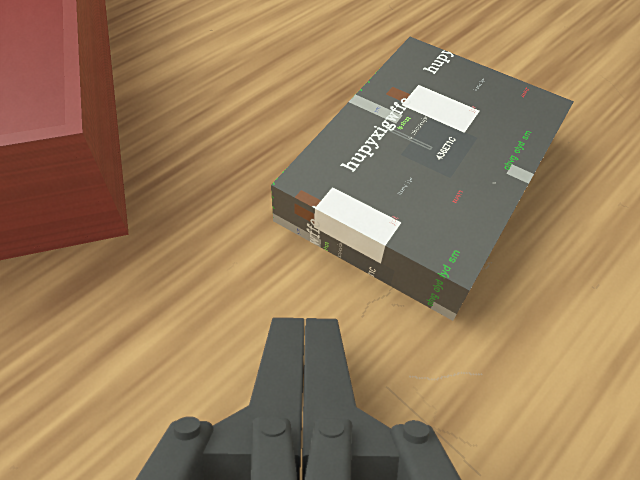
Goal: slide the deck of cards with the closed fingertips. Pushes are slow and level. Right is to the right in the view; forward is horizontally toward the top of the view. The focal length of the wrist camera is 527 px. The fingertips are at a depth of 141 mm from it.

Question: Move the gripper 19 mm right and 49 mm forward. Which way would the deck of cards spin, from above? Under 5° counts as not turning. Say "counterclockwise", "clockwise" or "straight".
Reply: clockwise
